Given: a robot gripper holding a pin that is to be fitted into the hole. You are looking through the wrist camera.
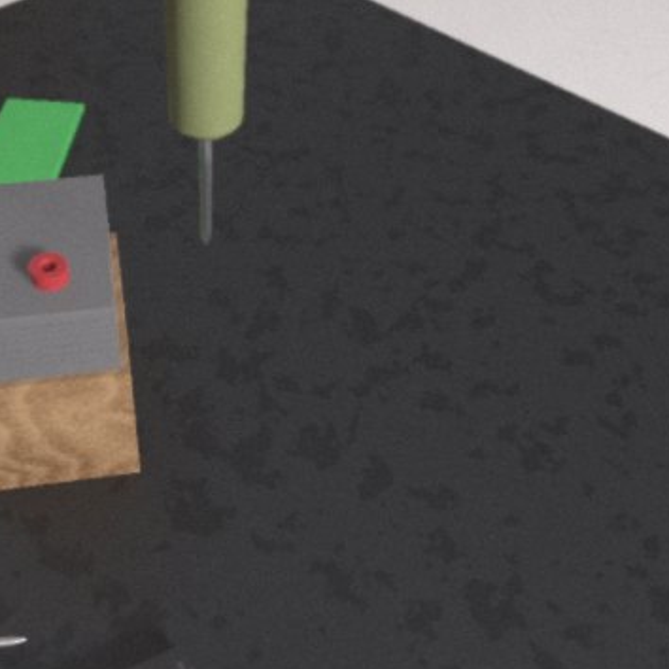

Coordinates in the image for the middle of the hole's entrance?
[48, 265]
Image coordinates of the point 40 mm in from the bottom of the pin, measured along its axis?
[205, 24]
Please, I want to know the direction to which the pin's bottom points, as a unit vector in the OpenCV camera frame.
[-0.02, 0.70, 0.72]
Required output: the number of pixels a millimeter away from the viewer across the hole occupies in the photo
3.5
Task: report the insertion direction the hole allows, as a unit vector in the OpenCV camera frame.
[-0.02, 0.70, 0.72]
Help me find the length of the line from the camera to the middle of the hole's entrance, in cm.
16.6 cm
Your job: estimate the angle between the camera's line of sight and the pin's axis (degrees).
47°
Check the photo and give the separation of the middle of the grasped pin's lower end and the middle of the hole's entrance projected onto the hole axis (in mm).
20 mm
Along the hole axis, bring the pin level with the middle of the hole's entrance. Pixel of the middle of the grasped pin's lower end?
[206, 323]
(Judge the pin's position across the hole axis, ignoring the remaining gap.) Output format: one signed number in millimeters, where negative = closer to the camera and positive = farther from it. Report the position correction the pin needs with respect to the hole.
19
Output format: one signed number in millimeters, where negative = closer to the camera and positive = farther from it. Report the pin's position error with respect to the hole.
-19
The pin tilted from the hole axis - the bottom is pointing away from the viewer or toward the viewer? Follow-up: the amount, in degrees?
0°
